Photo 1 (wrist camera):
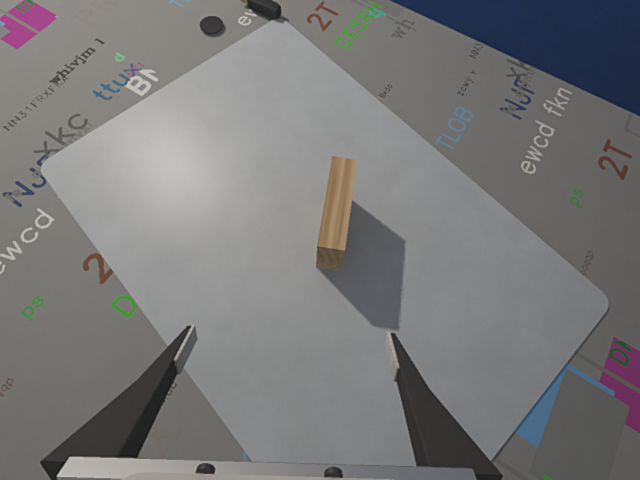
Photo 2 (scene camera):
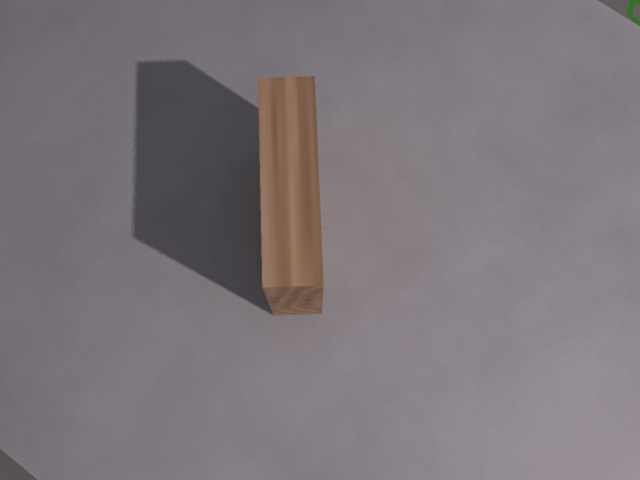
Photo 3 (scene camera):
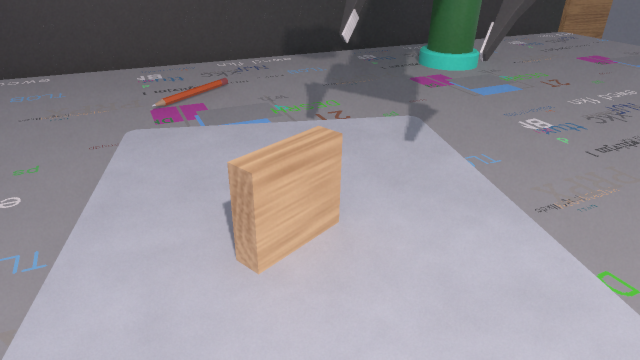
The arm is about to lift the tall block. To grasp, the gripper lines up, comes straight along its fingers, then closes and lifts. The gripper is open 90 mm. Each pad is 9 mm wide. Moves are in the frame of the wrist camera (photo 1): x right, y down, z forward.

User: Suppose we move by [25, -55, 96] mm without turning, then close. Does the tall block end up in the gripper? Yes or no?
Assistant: Yes

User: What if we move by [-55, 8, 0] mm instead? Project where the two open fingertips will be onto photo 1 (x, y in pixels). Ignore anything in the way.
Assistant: [80, 348] and [270, 354]

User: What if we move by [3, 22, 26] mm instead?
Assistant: [220, 356] and [381, 362]

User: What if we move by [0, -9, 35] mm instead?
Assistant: [220, 298] and [373, 304]

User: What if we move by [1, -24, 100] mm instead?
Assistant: [248, 264] and [361, 268]

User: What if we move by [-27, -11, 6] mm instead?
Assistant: [146, 306] and [329, 312]

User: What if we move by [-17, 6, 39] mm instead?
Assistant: [194, 321] and [344, 327]

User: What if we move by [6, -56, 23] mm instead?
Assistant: [224, 216] and [387, 222]

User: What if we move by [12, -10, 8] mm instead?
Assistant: [226, 306] and [405, 313]
